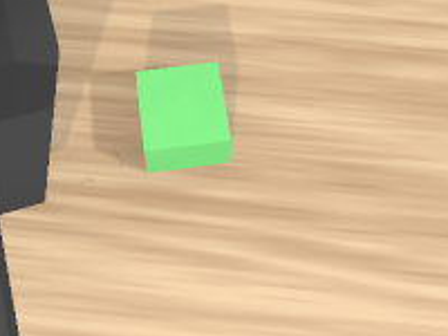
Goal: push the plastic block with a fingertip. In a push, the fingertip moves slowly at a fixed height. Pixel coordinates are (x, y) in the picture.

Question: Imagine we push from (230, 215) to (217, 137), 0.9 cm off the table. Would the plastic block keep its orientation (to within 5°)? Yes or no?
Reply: No
